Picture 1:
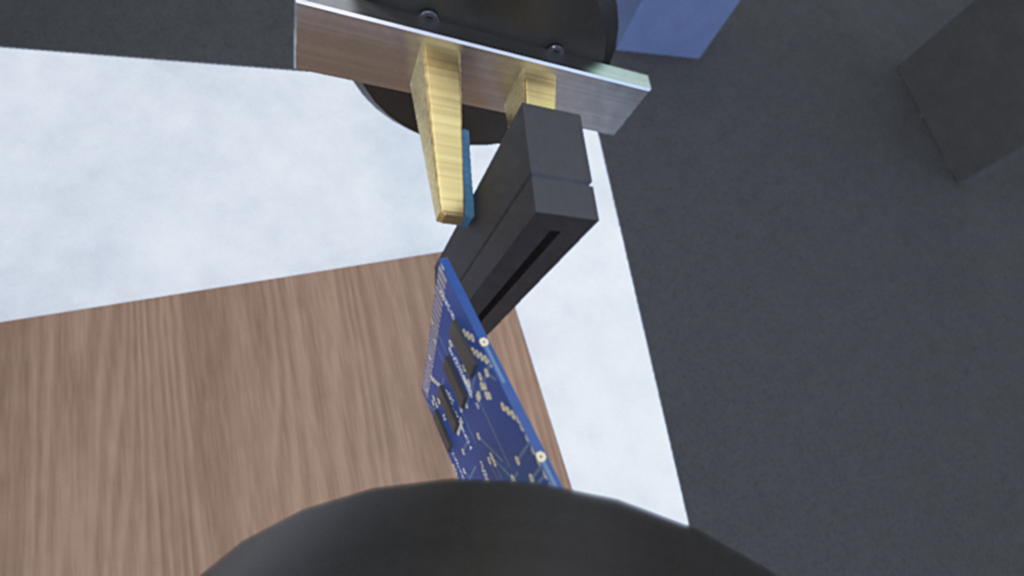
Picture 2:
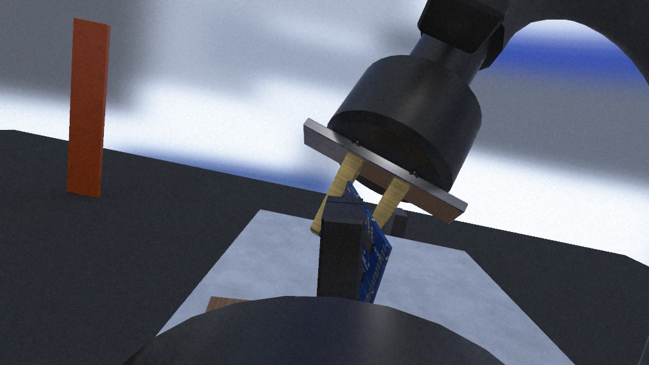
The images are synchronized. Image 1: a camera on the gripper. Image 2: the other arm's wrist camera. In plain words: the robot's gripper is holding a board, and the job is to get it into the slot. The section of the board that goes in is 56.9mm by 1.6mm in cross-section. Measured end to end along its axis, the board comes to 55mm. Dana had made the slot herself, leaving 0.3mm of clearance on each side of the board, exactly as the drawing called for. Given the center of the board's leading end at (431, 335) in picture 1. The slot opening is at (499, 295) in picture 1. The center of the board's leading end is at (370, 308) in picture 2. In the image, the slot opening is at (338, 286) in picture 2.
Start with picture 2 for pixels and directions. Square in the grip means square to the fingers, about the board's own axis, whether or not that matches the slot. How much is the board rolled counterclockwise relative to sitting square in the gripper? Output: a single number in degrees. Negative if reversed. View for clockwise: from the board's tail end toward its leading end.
-14

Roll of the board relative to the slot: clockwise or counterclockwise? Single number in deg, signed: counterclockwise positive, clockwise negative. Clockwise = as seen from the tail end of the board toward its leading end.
7

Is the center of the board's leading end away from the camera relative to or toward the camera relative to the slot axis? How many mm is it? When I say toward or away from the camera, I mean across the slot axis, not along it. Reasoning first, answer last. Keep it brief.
Picture 2: leading end at (370, 308), slot at (338, 286)
Picture 1: leading end at (431, 335), slot at (499, 295)
Let g be the gap along the axis, d the offset away from picture 2's camera, and s the offset to the right in picture 2
s ≈ 11.7 mm
In picture 2 it looks -6.7 mm out along the axis: 0.49 g - 0.87 d + 0.08 s = -6.7
In picture 1 it looks 7.8 mm out along the axis: 0.92 g + 0.35 d - 0.18 s = 7.8
Solving: g = 6.1 mm, d = 12.2 mm
Answer: Away, 12.2 mm

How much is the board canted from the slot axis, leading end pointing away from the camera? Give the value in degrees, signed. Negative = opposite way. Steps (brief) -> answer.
Leading end at (370, 308)
10 mm back along its center line: (362, 289)
If it were straight, that would be at (368, 294)
The difference has a component of 5.5 px toward the camera
At about 2.2 px/mm, that's 5.5 / 2.2 = 2.5 mm
Its tail end leans asin(2.5 / 10) = 14° that way, so its leading end points away from the camera
Answer: 14

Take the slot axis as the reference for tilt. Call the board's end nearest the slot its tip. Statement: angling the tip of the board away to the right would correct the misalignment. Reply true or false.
false

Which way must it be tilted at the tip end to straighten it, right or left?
left

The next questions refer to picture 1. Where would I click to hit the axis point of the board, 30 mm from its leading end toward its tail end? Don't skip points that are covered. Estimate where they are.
(486, 458)

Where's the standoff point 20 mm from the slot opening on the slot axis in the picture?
(507, 384)

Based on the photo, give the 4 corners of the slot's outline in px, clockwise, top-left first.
(549, 231), (560, 232), (467, 337), (459, 337)

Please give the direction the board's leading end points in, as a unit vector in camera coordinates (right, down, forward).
[-0.43, -0.78, 0.45]

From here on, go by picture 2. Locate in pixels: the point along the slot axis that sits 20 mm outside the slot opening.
(340, 262)

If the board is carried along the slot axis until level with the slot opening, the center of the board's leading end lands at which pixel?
(370, 317)

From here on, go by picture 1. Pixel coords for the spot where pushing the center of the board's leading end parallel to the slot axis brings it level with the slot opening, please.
(431, 310)
